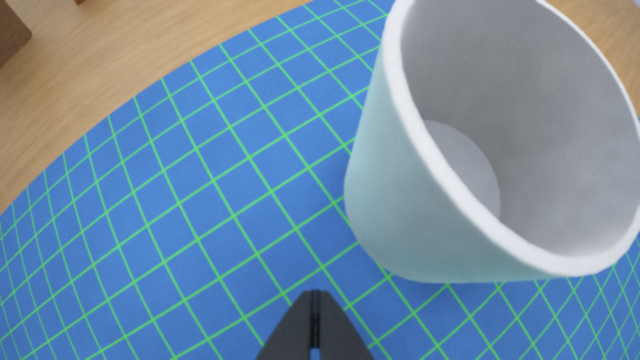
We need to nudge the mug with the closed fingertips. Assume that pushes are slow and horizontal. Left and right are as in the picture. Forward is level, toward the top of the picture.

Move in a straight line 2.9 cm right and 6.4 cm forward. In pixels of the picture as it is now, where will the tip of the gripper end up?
(377, 161)

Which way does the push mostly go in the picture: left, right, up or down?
up

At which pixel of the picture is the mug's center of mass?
(477, 166)

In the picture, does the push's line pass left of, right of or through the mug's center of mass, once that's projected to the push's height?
Left of it

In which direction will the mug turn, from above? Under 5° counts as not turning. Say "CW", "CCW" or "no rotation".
CW

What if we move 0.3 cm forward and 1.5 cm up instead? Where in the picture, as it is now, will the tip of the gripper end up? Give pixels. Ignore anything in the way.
(315, 302)

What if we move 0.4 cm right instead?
(326, 306)

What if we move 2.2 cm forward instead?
(315, 255)
